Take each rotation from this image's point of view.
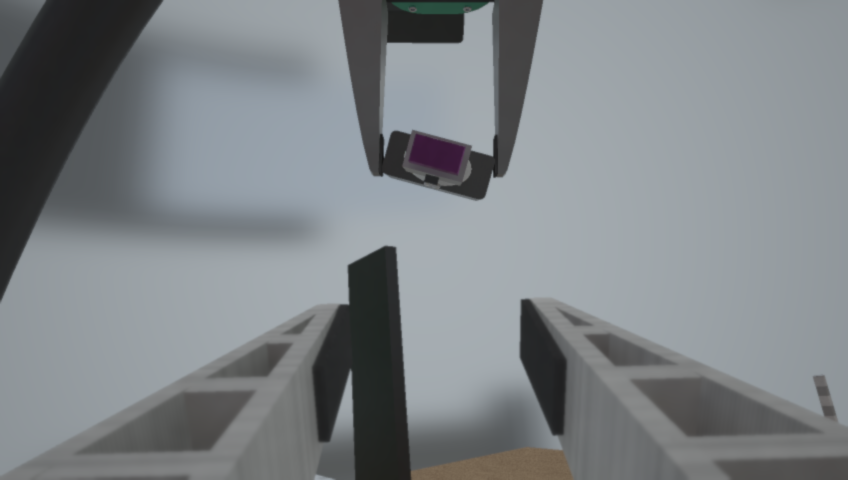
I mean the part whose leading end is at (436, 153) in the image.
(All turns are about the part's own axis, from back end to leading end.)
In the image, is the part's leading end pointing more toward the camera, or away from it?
toward
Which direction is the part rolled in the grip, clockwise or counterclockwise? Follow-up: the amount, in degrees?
clockwise, 15°
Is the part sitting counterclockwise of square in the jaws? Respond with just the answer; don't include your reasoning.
no
